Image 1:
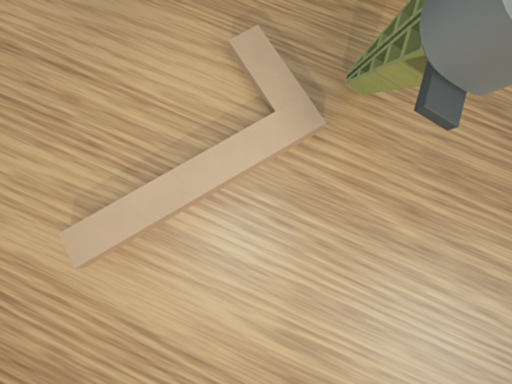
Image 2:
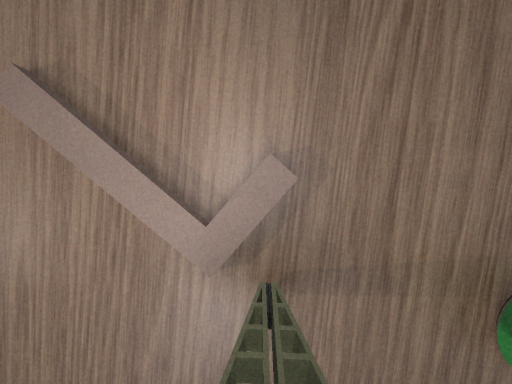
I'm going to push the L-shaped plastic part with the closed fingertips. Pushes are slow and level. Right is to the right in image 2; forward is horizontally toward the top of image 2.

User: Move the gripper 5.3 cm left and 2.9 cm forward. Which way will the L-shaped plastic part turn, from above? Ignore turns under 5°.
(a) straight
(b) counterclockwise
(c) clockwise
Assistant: c

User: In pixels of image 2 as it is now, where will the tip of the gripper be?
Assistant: (182, 244)

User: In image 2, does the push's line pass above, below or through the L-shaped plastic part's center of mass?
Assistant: Below it

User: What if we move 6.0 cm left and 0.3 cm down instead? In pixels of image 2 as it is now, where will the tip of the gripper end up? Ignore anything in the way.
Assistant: (174, 288)

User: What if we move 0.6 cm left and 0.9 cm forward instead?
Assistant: (258, 276)

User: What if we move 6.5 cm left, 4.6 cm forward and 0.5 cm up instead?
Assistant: (159, 219)

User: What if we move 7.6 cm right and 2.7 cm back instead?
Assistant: (385, 331)
